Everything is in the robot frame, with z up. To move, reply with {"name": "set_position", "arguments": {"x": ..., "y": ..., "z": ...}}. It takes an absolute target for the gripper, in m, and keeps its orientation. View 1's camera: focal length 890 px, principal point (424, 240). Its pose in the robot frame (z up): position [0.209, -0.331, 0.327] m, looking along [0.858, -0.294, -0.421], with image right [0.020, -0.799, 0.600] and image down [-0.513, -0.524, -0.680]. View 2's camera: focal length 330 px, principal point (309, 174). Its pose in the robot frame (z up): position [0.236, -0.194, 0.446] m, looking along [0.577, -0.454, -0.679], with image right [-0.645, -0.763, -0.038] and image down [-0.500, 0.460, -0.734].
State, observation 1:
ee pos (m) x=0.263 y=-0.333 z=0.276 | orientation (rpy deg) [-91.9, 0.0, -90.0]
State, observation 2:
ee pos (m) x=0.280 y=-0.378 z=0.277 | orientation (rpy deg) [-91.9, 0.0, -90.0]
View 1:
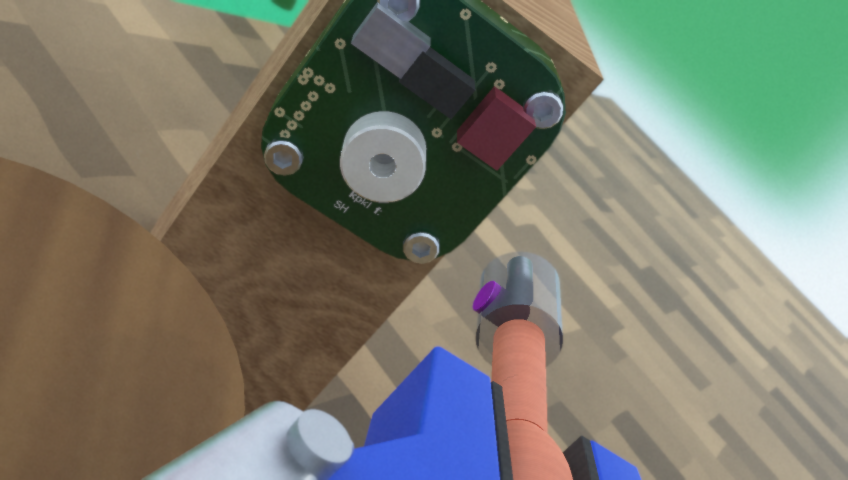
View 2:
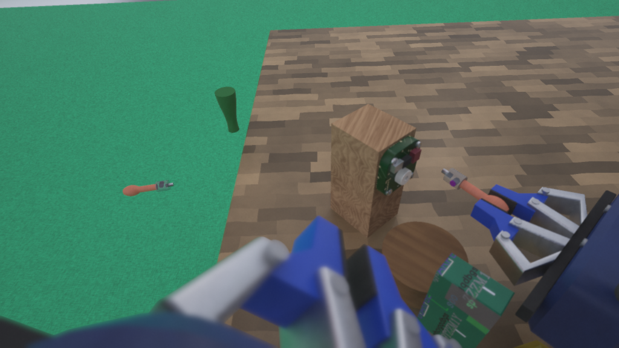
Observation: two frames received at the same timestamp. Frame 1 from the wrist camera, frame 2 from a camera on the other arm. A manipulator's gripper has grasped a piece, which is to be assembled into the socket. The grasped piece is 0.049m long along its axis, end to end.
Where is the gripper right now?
x=0.280 y=-0.378 z=0.277
